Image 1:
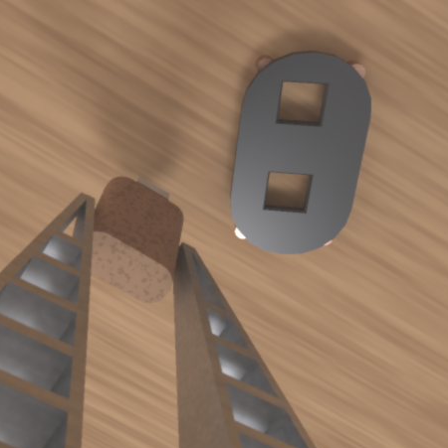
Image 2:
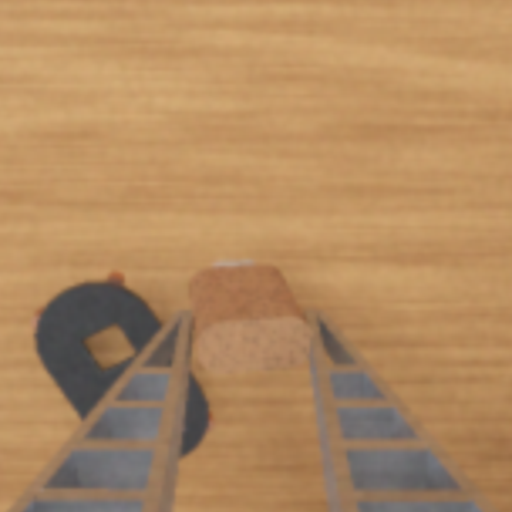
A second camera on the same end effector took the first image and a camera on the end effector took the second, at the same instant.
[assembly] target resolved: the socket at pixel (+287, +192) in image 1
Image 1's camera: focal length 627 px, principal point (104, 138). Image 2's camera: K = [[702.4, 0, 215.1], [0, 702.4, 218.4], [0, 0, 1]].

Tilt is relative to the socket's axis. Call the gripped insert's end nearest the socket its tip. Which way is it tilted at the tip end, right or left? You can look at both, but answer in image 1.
right
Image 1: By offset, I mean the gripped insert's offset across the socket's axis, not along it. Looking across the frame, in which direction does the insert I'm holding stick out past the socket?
To the left.
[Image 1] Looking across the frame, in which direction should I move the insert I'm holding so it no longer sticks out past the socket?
To the right.
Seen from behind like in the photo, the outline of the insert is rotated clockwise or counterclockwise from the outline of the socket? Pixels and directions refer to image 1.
clockwise
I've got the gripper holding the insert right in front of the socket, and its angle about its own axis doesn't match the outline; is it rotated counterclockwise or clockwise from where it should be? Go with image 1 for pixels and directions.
It's rotated 26.0° clockwise from where it should be.
